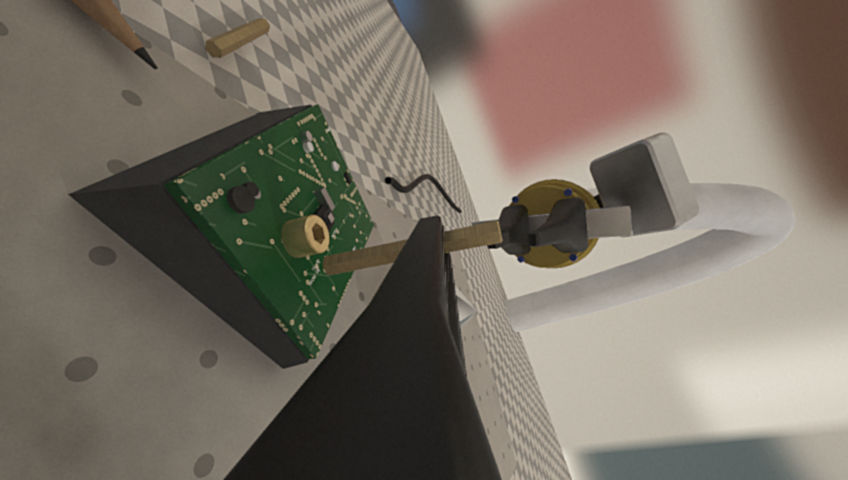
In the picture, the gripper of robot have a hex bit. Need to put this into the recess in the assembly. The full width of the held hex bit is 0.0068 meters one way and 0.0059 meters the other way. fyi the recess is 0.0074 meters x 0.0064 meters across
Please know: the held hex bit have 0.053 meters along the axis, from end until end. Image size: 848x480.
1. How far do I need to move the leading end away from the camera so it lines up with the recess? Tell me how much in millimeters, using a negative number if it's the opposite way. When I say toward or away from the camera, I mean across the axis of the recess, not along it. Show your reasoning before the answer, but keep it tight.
Leading end at (327,265), recess at (318,233)
Gap along the axis ≈ 3.1 mm
Pushed straight in, it lands at (319,267)
Its miss has a component of 7.0 px closer to the camera
Scale that way ≈ 1.8 px/mm
Offset = 7.0 / 1.8 = 3.9 mm
Final answer: 3.9
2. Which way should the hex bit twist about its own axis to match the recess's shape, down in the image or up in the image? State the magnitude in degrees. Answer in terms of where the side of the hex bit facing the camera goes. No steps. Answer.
23 degrees up
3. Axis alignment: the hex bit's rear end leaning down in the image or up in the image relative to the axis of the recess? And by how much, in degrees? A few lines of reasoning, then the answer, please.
Leading end at (327,265)
50 mm back along its center line: (488,233)
If it were straight, that would be at (488,233)
The difference has a component of 0.0 px up in the image
At about 3.68 px/mm, that's 0.0 / 3.68 = 0.0 mm
Its rear end leans asin(0.0 / 50) = 0° that way
Final answer: 0 degrees
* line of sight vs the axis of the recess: 57 degrees
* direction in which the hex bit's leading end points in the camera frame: [-0.95, 0.19, 0.25]
